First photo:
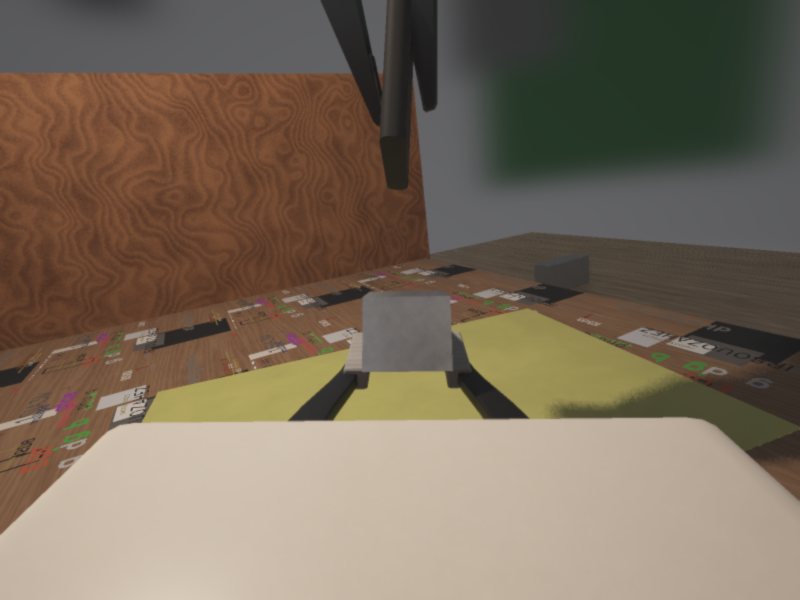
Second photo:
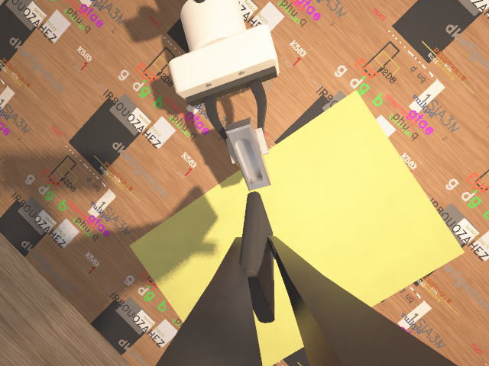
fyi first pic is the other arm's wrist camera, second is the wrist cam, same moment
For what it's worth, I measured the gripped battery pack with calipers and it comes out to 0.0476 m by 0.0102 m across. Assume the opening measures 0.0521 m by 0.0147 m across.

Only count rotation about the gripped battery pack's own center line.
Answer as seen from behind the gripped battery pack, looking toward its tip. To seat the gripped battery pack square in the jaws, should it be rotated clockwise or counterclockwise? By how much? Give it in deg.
clockwise, 18°
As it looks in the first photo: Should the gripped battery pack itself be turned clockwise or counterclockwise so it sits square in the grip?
counterclockwise
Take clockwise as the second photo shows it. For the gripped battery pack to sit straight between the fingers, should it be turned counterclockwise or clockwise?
clockwise
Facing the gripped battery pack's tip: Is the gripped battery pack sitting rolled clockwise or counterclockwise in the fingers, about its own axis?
clockwise
